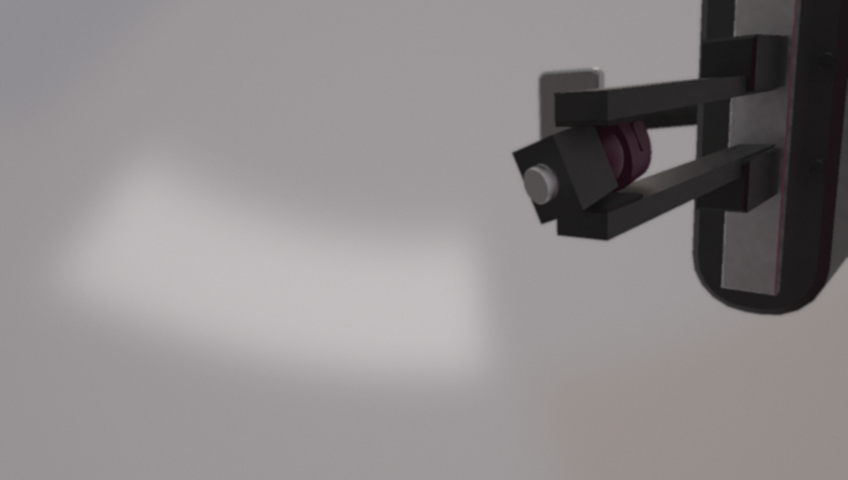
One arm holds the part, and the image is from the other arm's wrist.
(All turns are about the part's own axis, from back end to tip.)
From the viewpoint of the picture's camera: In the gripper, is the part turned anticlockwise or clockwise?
anticlockwise
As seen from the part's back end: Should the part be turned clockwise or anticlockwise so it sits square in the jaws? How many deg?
anticlockwise, 21°
